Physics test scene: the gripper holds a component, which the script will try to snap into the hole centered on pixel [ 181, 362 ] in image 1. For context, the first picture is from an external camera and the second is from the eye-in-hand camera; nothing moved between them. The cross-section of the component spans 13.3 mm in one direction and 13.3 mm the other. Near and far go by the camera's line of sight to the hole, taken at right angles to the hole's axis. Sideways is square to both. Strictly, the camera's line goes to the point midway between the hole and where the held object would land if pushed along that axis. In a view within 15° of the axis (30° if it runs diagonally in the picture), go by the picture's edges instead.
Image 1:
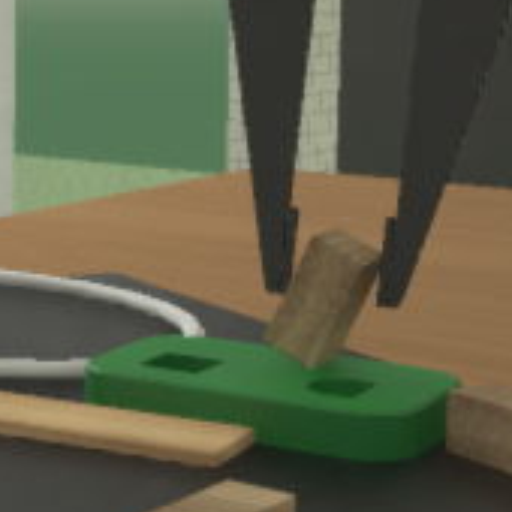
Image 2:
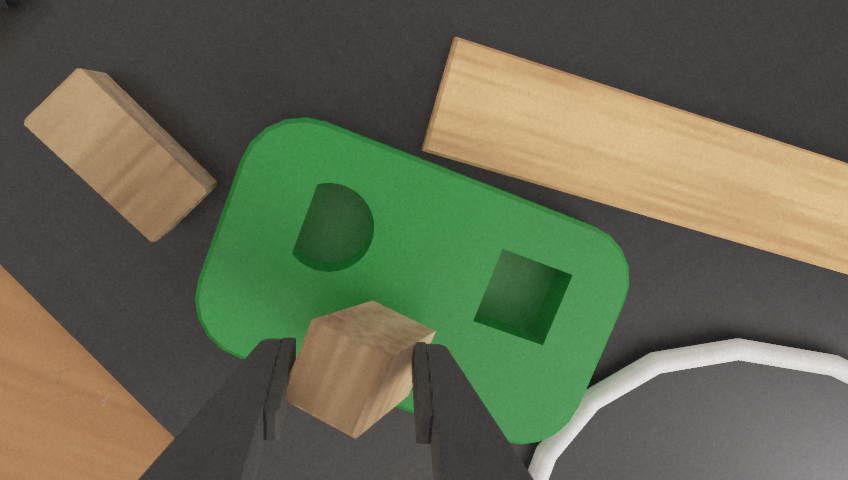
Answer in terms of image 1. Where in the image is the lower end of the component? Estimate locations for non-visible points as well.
(298, 350)
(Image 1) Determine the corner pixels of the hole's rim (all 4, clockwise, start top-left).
(137, 364), (168, 352), (226, 361), (196, 373)
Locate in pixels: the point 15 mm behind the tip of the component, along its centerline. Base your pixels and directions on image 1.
(325, 295)
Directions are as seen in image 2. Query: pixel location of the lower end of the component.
(391, 347)
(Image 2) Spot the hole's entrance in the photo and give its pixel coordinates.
(523, 297)
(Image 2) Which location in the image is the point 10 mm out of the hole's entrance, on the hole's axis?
(538, 312)
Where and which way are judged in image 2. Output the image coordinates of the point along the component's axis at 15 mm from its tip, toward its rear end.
(364, 362)
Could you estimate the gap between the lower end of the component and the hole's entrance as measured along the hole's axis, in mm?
3 mm
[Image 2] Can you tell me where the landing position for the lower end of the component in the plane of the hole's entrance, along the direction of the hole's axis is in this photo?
(390, 342)
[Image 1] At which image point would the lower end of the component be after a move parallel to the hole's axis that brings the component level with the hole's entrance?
(298, 361)
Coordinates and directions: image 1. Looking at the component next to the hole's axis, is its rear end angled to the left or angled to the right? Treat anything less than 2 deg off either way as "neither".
right
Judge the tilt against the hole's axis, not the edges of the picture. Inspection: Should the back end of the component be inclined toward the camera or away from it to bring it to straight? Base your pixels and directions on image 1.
The back end should be inclined 11° away from the camera.
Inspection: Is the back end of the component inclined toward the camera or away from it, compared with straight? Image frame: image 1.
The back end is inclined 11° toward the camera.
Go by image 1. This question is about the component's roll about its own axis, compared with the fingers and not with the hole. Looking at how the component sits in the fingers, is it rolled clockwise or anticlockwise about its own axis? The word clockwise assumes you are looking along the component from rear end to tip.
clockwise
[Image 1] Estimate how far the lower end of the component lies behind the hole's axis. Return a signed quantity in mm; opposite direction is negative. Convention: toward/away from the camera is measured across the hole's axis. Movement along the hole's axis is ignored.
6
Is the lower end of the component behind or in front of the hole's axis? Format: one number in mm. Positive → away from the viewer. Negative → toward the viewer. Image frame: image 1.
6
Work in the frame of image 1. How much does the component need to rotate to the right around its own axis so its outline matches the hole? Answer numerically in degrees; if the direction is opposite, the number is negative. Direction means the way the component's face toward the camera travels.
1
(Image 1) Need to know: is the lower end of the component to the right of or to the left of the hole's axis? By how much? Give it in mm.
right, 26 mm
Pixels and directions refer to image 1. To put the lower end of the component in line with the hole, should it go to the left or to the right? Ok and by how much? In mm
left, 26 mm
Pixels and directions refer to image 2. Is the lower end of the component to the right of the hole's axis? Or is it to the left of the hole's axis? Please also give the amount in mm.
left, 26 mm
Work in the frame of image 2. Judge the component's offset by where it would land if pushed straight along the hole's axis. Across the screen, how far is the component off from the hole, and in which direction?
26 mm to the left
